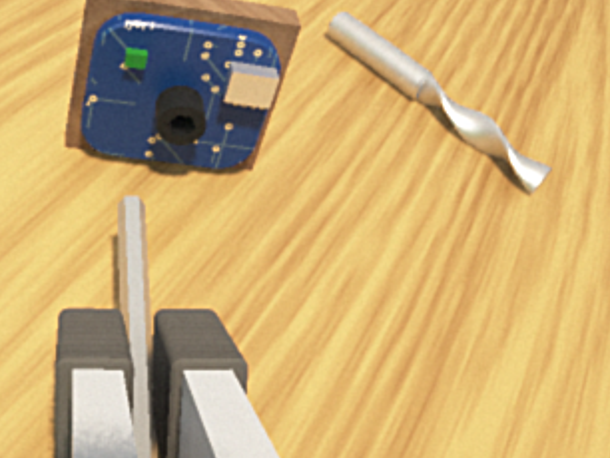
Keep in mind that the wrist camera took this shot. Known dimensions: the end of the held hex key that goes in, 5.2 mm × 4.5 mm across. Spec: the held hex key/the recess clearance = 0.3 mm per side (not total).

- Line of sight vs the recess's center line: 38 degrees
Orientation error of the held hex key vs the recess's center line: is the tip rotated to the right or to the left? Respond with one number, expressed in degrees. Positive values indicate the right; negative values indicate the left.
0
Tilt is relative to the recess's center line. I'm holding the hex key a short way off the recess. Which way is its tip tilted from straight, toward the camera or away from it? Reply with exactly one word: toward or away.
toward
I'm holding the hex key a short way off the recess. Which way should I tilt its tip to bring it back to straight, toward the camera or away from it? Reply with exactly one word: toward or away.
away
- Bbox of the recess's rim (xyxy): [167, 115, 195, 136]
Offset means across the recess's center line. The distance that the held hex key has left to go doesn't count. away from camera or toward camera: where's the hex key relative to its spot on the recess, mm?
away from camera, 1 mm
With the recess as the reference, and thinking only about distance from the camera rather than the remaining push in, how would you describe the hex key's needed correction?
Closer to the camera
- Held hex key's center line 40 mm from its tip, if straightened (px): [135, 380]
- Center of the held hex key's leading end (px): [130, 202]
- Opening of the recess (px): [181, 126]
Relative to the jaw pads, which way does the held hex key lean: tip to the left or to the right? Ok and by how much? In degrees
0 degrees
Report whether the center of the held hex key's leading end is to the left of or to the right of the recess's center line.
Left
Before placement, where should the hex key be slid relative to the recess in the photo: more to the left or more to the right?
It should be slid more to the right.
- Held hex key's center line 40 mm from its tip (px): [138, 398]
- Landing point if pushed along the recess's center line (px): [128, 133]
